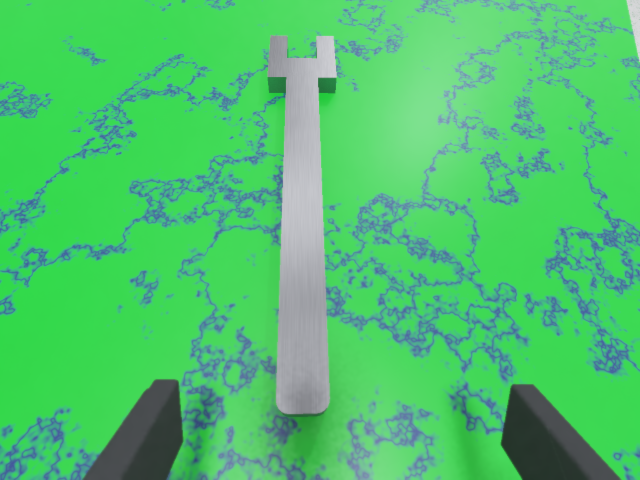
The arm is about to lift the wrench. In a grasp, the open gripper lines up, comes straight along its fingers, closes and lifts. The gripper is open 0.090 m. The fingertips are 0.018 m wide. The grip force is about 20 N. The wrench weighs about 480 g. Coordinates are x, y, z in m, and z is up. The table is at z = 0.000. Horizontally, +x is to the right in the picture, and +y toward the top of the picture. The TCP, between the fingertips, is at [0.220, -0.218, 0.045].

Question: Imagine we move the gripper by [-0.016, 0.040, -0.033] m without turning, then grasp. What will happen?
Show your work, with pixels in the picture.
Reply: Open fingertips: [184, 311] and [403, 315]
Their height above the table: 0.012 m
Way in: clear.
The fingers overlap it by 0.008 m from their tips.
Width at the pads: 0.019 m
Once gripped, the pads press on it head-on.
Weight: about 480 g
Center of mass: [302, 157]
That's more twist than the pads can resist.
Answer: It swings in the fingers, since they grip too far from its center of mass.

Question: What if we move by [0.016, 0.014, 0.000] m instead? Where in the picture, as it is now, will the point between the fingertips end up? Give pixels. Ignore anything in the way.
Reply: [394, 360]

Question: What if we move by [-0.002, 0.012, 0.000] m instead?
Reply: [335, 366]

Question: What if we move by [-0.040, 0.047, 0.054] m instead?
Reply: [175, 143]

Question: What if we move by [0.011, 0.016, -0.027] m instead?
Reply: [366, 373]

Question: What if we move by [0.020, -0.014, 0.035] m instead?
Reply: [477, 479]

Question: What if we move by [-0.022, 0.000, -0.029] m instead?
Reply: [272, 421]
